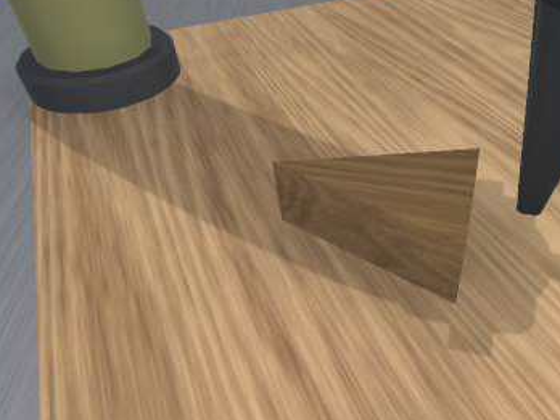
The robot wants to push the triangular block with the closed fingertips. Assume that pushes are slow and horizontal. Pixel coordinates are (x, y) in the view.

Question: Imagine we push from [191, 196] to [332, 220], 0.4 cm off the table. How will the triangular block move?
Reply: It slides along with almost no turn.
